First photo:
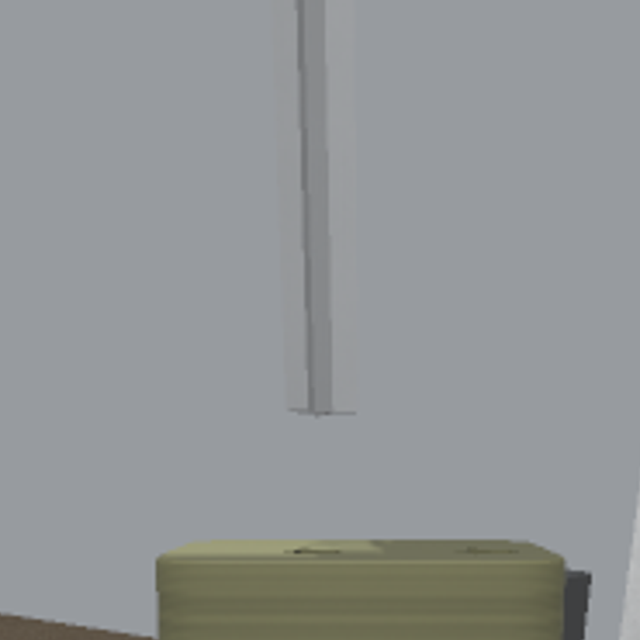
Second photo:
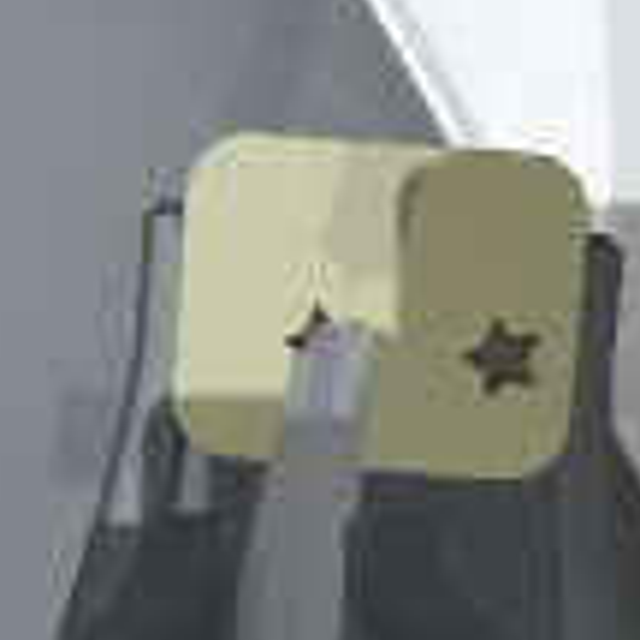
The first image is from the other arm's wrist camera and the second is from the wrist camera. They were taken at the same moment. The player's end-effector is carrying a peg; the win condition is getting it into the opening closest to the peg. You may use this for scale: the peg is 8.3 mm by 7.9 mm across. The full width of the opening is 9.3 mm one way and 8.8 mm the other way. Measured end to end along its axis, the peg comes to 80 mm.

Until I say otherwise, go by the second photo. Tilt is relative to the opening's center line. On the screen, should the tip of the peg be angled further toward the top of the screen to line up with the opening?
No
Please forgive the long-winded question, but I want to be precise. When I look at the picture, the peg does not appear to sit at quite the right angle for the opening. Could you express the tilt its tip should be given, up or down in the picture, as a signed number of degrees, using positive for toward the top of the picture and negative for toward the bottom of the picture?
-11°
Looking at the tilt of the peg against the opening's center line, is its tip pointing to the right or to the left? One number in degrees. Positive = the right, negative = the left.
+1
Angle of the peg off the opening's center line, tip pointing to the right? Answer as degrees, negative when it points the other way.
+1
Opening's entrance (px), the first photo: [312, 551]
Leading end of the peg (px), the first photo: [325, 411]
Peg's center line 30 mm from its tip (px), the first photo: [318, 106]
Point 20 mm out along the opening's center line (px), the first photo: [311, 368]
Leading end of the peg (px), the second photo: [336, 353]
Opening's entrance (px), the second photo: [325, 344]
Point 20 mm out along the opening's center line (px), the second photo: [320, 362]
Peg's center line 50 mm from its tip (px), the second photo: [307, 535]
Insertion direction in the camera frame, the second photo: [0.06, -0.13, 0.99]
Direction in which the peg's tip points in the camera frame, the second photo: [0.09, -0.32, 0.94]
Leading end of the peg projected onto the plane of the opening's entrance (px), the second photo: [339, 340]
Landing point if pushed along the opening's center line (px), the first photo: [326, 551]
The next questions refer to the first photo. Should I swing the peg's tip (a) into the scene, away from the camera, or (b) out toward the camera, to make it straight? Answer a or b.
b
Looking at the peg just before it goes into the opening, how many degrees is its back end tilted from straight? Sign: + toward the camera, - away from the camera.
+11°
